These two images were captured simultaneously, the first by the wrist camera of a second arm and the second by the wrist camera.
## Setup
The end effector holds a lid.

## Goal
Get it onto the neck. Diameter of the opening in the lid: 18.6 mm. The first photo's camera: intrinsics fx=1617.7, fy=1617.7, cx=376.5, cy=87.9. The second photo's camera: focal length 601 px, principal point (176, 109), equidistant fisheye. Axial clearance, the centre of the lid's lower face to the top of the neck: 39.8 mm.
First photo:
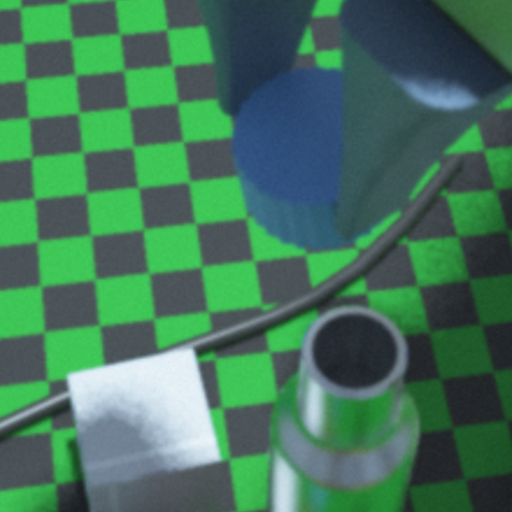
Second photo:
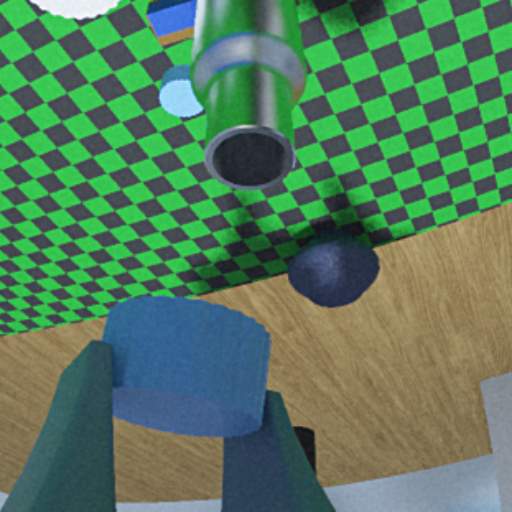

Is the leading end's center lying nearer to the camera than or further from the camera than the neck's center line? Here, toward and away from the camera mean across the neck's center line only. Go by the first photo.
further

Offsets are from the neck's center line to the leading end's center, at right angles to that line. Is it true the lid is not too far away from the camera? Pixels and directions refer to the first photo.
No

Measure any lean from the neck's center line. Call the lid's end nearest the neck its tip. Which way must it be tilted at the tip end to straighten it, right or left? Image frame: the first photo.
left

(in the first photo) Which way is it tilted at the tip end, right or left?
right

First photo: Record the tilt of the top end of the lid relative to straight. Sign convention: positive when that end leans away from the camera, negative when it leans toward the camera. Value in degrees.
-5.1°

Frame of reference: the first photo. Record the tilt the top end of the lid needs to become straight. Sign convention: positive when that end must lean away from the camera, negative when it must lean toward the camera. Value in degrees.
5.1°
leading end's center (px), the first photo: (321, 180)
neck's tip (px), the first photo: (354, 350)
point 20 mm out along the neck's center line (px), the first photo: (362, 287)
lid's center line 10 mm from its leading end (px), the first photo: (315, 144)
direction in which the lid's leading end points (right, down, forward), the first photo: [0.05, 0.57, 0.82]
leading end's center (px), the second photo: (188, 332)
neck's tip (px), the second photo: (249, 160)
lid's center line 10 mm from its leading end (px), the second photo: (176, 396)
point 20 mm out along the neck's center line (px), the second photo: (250, 242)
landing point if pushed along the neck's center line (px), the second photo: (202, 145)
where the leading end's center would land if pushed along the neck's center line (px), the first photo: (310, 317)
